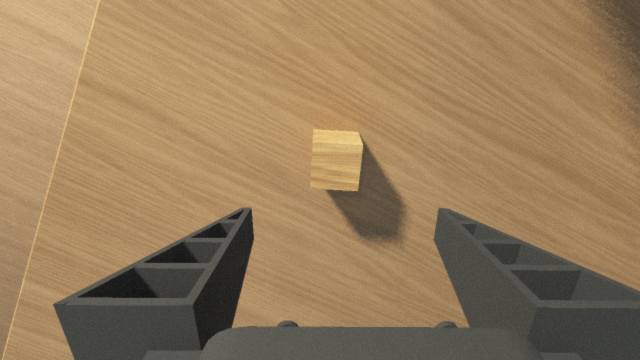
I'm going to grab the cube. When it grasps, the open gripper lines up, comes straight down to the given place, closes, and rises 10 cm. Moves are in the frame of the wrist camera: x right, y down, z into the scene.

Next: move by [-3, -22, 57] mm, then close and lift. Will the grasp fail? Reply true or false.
true
